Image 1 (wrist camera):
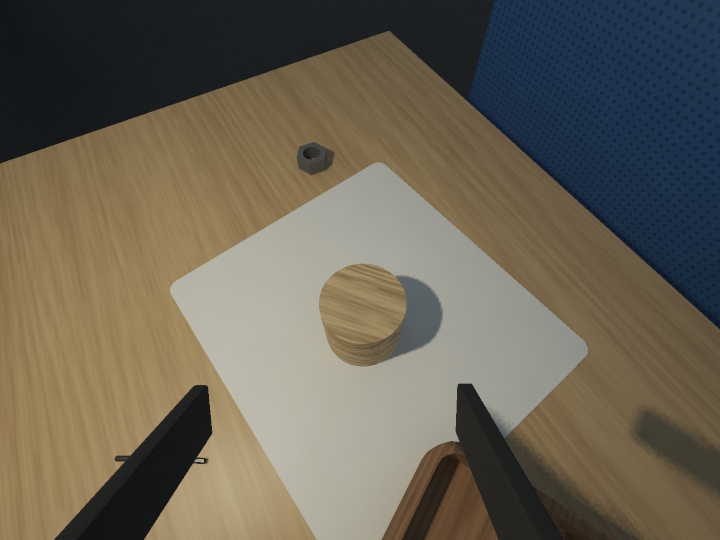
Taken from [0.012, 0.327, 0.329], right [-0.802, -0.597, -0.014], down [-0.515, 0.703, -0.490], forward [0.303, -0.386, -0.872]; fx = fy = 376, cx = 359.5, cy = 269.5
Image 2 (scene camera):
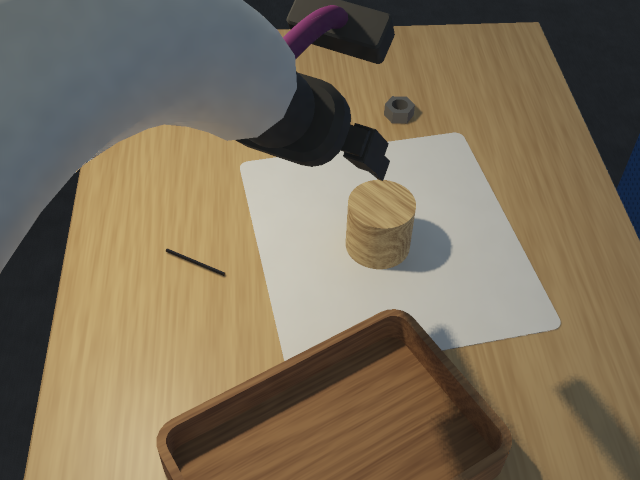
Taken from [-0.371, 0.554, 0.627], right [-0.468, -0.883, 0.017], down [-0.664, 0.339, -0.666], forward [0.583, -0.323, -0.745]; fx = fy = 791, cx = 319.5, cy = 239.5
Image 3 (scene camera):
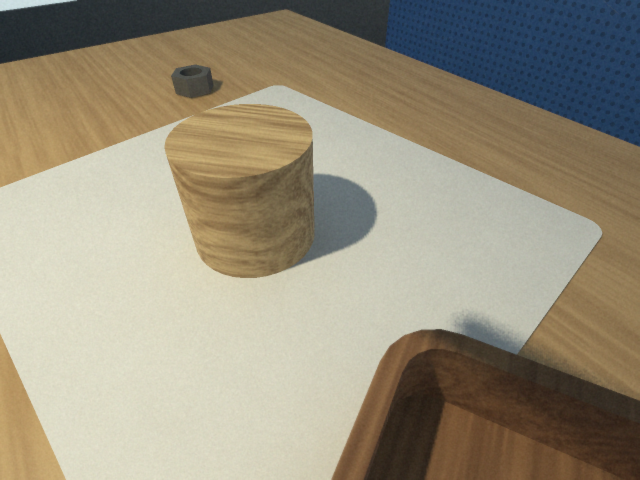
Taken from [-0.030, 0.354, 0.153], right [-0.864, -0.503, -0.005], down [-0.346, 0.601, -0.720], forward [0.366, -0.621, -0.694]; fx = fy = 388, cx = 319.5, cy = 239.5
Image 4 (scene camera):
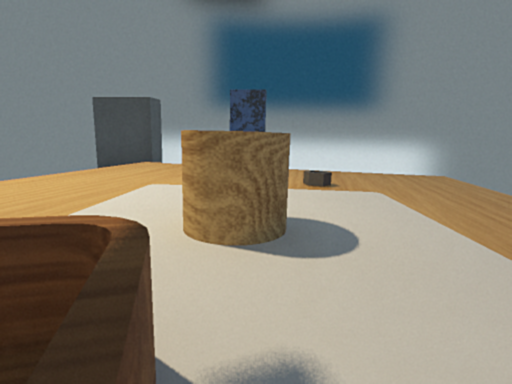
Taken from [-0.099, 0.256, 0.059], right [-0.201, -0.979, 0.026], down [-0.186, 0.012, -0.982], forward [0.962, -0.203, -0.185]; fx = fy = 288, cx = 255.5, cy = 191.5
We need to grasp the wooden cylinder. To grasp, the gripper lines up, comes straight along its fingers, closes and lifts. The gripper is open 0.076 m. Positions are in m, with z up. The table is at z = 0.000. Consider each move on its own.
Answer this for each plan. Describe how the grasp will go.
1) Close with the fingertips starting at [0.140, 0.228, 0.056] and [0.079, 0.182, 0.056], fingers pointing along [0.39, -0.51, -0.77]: It slips out of the fingers as they lift.
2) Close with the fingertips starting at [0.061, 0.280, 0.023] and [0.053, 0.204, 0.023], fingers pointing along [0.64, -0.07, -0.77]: A finger catches its edge, and pushes it aside.
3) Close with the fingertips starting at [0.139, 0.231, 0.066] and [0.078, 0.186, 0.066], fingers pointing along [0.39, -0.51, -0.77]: It slips out as the fingers close.
